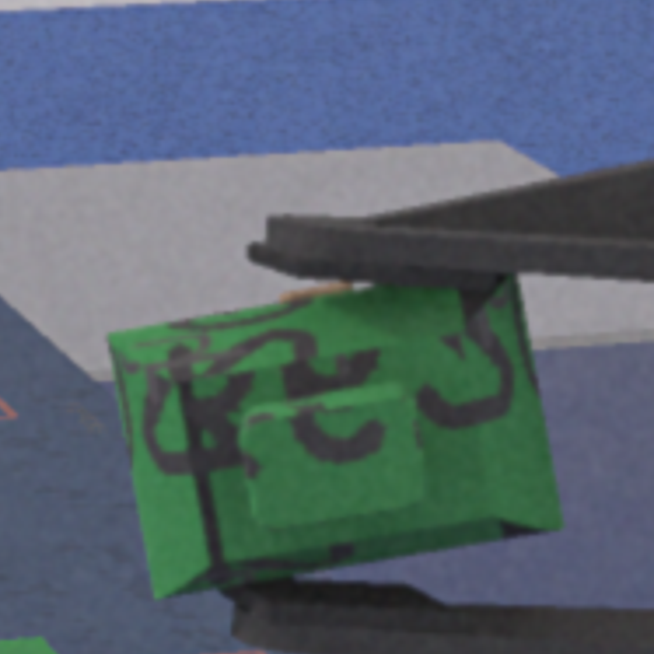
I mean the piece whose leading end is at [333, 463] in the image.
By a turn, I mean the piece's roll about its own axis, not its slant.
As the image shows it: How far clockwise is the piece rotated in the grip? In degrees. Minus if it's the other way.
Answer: -15
